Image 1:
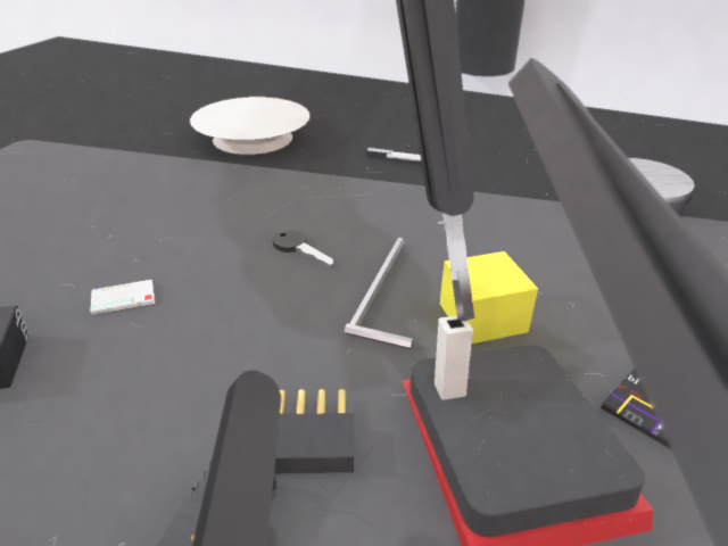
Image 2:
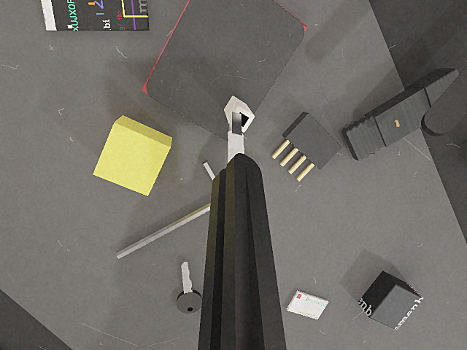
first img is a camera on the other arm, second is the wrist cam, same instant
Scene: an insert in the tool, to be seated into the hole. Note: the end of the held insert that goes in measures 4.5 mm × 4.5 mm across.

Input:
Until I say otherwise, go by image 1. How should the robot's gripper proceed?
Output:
Swing the insert's back end 12° right and 14° toward the camera, pivoting on its tip. Roll it 17° clockwise, as seen from its back end. Shift the insert 4 mm left and 2 mm toward the camera. Then guide it straight in.
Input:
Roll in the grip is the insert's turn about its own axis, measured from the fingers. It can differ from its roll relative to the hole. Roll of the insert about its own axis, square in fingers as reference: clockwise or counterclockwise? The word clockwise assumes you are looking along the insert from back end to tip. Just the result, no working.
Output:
Counterclockwise
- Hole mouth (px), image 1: [455, 323]
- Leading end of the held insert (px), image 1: [465, 318]
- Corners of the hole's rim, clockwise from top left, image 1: [446, 320], [459, 318], [464, 326], [451, 328]
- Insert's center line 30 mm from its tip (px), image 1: [455, 237]
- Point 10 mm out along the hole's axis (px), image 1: [457, 300]
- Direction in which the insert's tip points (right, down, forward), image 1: [0.16, 0.96, 0.23]
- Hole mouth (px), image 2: [241, 119]
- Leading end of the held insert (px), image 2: [235, 116]
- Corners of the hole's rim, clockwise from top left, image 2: [240, 112], [248, 117], [243, 126], [234, 121]
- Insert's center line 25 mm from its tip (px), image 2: [235, 147]
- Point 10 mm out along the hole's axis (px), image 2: [244, 124]
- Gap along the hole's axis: 1 mm
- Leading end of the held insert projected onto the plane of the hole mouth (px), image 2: [234, 115]
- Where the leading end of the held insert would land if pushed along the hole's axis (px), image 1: [465, 322]
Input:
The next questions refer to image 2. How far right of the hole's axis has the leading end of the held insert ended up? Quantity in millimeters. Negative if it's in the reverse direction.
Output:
-3
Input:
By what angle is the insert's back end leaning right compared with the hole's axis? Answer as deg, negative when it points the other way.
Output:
-5
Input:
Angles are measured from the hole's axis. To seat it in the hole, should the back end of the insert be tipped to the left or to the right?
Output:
right
